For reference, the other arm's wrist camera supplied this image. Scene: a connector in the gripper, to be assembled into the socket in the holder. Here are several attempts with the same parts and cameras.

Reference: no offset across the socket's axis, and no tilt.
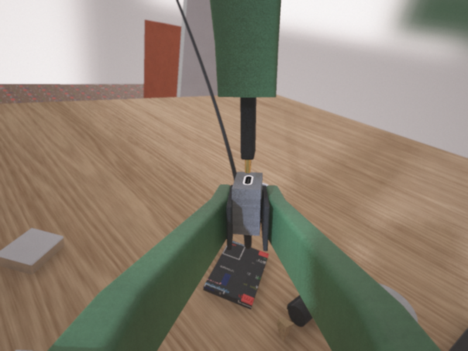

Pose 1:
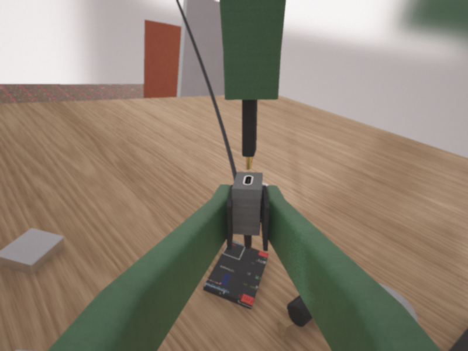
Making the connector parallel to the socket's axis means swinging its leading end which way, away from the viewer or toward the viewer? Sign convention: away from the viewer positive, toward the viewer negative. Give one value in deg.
0

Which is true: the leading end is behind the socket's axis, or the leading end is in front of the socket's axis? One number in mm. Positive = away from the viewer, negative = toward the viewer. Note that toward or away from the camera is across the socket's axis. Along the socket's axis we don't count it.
+9.7

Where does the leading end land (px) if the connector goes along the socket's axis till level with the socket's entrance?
(249, 171)

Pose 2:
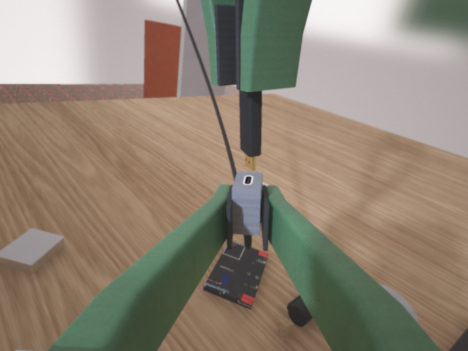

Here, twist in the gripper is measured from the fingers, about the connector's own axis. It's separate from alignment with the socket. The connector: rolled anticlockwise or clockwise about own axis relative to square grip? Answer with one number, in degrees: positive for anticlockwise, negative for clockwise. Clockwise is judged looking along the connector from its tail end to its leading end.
-12

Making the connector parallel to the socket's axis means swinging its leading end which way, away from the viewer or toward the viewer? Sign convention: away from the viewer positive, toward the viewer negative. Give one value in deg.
0

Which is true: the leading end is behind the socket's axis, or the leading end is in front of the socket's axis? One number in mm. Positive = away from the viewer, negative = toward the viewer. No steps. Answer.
-3.4

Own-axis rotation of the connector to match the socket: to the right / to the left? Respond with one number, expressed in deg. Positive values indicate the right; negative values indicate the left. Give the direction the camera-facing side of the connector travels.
-27

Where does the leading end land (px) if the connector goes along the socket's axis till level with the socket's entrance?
(250, 183)

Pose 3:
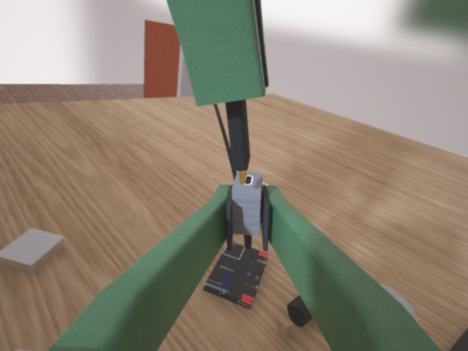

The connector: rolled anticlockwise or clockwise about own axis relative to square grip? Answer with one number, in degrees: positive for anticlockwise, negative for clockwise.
0

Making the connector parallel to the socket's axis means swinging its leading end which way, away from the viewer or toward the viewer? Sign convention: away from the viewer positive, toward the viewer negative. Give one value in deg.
-6

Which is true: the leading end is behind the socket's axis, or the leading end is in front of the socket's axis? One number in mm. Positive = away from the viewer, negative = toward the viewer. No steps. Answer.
-13.3

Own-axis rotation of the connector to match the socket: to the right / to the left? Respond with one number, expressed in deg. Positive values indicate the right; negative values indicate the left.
+1

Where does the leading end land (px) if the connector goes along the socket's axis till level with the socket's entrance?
(243, 194)

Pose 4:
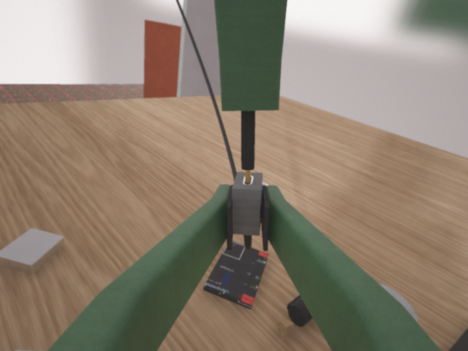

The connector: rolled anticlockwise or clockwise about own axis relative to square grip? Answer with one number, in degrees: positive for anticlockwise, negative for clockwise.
-2

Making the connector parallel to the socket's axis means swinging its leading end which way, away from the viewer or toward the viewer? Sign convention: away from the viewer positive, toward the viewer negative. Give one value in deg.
+1

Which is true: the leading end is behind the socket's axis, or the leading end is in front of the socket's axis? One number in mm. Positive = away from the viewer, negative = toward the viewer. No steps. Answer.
0.0

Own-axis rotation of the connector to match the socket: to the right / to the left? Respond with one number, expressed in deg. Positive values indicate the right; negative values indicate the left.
-5

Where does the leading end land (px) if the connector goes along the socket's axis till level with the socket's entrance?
(247, 180)

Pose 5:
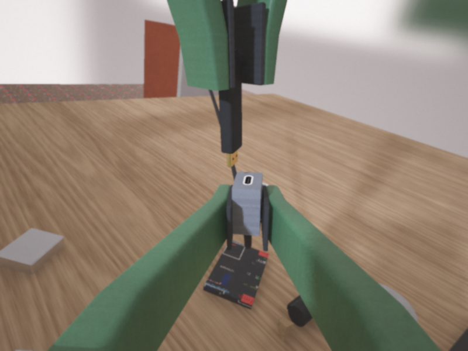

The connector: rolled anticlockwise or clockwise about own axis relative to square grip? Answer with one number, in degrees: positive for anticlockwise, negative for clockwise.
+28

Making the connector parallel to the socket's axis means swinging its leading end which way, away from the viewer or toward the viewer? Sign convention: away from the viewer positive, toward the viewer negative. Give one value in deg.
-2

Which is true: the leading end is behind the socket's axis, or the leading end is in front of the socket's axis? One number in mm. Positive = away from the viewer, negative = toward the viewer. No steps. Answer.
+0.6

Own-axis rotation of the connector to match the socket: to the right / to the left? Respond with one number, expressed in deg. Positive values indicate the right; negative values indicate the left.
+16

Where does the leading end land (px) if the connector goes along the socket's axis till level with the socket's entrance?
(232, 179)

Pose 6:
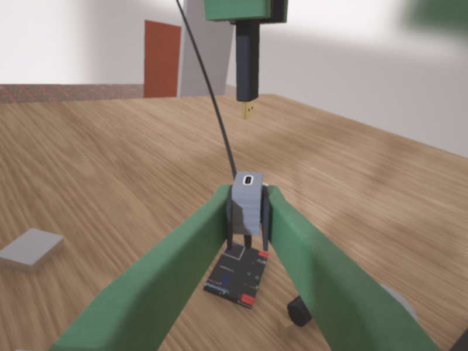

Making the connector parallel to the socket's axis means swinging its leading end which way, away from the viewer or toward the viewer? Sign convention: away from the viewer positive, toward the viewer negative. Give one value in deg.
-1

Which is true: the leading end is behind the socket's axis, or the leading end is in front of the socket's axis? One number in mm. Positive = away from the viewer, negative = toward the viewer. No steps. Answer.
-1.5

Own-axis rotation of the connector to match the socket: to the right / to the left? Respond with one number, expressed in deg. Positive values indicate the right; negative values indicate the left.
+15

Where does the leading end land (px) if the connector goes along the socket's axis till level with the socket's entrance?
(247, 181)
